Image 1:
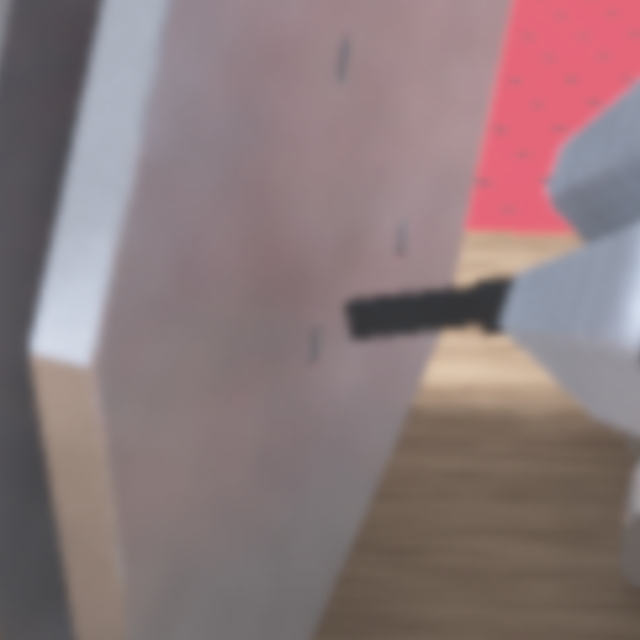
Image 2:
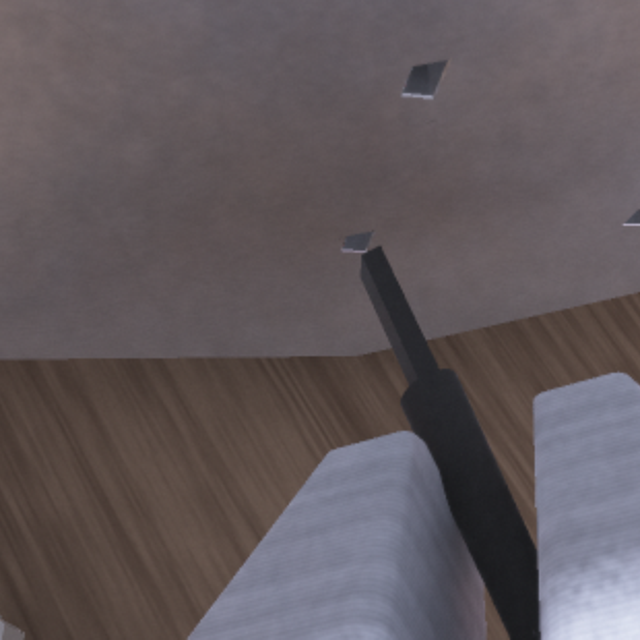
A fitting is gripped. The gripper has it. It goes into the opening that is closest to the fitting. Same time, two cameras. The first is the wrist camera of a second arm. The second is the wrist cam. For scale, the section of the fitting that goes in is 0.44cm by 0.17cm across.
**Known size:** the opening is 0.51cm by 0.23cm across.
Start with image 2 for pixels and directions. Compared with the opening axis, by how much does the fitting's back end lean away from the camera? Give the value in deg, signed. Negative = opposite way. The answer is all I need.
-14

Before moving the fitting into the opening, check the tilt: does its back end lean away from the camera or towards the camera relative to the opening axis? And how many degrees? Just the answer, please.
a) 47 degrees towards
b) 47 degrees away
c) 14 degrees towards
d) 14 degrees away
c

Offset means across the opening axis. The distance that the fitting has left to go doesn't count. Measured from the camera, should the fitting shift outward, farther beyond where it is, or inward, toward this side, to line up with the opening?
Outward

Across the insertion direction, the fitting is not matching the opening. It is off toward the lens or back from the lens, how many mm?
Toward the lens, 3.1 mm.

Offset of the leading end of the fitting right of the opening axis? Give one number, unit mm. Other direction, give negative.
0.8

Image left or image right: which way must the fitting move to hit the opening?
Image left

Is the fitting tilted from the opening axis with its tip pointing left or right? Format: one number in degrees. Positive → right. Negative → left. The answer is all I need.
-14

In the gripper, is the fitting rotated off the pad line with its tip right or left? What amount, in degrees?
17 degrees left

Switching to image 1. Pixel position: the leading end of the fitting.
(348, 322)

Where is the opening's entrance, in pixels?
(315, 345)

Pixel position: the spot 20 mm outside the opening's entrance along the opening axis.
(514, 393)

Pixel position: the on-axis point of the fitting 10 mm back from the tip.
(450, 311)

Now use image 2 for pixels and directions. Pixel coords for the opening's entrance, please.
(357, 242)

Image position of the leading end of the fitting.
(369, 262)

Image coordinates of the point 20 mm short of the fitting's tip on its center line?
(466, 471)

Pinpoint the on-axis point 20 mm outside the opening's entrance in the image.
(389, 474)

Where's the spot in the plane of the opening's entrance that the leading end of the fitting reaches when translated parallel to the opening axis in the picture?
(365, 229)

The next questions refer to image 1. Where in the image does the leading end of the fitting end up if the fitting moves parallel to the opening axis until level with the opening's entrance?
(318, 315)
